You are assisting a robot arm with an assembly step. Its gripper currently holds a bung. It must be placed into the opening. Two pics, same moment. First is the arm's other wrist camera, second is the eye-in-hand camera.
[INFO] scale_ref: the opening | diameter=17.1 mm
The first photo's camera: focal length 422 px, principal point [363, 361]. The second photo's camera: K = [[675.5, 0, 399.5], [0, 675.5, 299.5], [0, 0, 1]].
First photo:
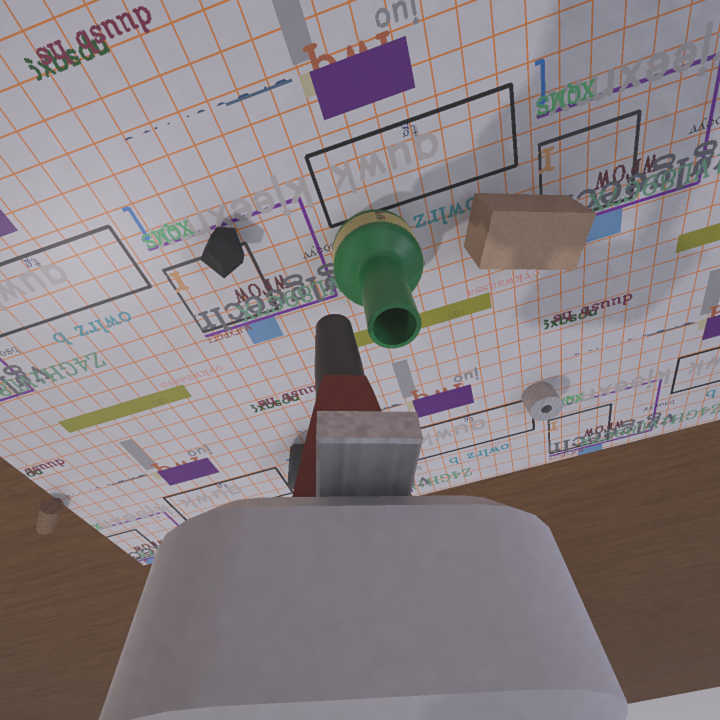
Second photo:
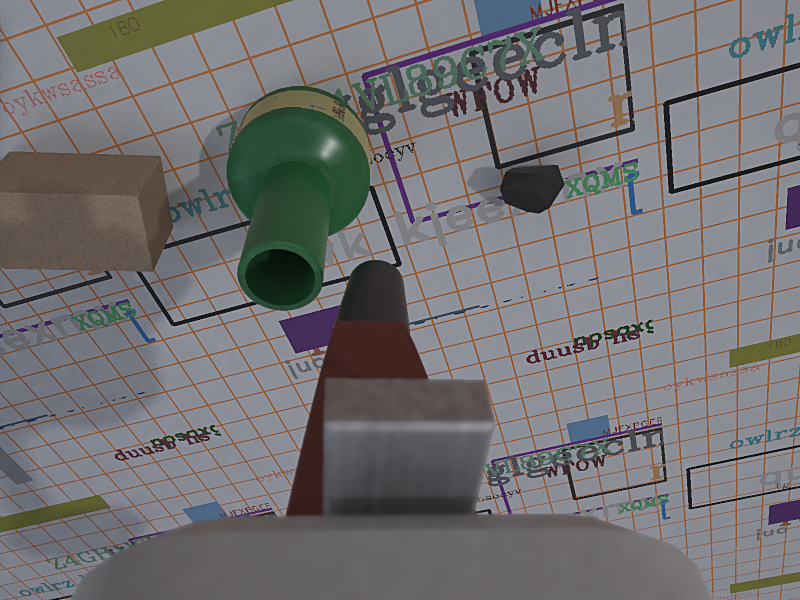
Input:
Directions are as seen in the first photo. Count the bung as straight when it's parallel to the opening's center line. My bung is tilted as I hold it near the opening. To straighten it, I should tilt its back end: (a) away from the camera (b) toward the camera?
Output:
b

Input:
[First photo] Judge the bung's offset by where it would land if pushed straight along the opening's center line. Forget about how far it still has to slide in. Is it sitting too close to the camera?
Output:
Yes

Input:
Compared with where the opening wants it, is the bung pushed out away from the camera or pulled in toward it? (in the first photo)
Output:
Pulled in

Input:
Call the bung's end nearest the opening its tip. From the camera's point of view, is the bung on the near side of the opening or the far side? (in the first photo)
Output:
The near side.

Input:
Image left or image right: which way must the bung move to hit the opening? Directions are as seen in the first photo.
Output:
Image right

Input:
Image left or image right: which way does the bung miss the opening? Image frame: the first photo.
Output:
Image left
